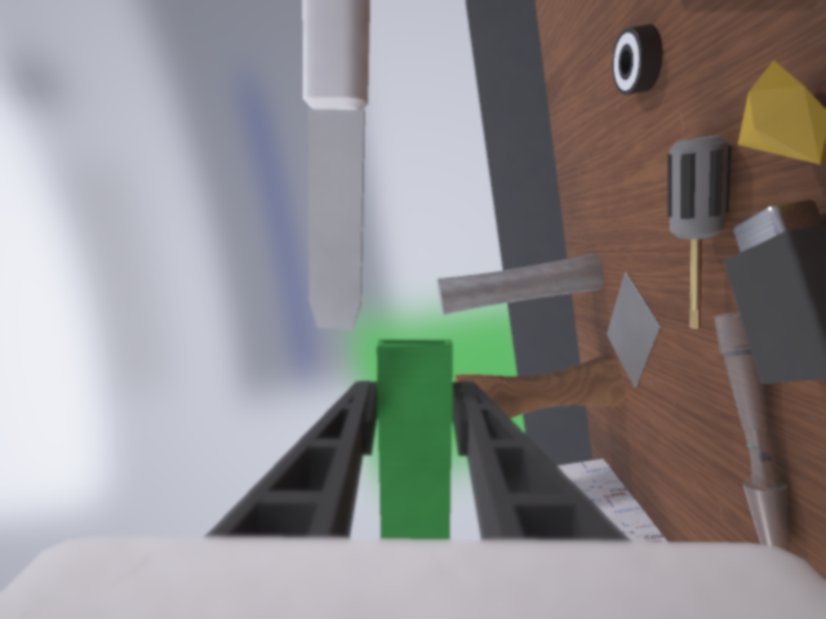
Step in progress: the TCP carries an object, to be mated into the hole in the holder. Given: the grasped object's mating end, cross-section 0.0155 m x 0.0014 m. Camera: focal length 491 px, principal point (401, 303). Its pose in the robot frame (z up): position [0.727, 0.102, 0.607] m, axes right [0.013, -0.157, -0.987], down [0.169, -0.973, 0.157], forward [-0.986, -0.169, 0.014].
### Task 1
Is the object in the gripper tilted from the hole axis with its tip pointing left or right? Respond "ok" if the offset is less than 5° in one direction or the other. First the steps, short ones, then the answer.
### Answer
Tip at (335, 328)
50 mm back along its center line: (336, 153)
If it were straight, that would be at (328, 153)
The difference has a component of 8.1 px right
At about 3.67 px/mm, that's 8.1 / 3.67 = 2.2 mm
Its tail end leans asin(2.2 / 50) = 3° that way, so its tip points left
Final answer: ok
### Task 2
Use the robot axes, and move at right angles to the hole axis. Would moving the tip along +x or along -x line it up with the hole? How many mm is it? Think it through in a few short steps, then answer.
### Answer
Move right ≈ 22.4 mm, along [-0.05, -0.15, -0.99]
Move farther from the camera ≈ -14.4 mm, along [-1.00, 0.05, 0.04]
x: 22.4 × -0.05 + -14.4 × -1.0 = 13.3 mm
Final answer: 13.3 mm +x
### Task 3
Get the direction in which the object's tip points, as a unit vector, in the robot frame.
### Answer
[-0.06, -0.98, 0.19]
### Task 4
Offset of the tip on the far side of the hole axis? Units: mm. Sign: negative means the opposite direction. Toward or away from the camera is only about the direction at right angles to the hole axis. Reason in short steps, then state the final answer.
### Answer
Tip at (335, 328), hole at (414, 341)
Gap along the axis ≈ 0.4 mm
Pushed straight in, it lands at (335, 330)
Its miss has a component of 13.9 px farther from the camera
Scale that way ≈ 0.97 px/mm
Offset = 13.9 / 0.97 = 14.3 mm
Final answer: +14.3
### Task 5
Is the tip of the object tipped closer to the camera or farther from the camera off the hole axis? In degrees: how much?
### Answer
1° farther
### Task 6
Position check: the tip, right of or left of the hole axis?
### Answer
left
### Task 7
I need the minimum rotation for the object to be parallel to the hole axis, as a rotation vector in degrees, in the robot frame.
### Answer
[3, 0, 1]
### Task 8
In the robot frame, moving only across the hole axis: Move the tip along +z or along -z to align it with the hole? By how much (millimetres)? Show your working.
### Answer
Move right ≈ 22.4 mm, along [-0.05, -0.15, -0.99]
Move farther from the camera ≈ -14.4 mm, along [-1.00, 0.05, 0.04]
z: 22.4 × -0.99 + -14.4 × 0.04 = -22.8 mm
Final answer: 22.8 mm -z
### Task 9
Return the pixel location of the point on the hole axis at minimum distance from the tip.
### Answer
(414, 340)
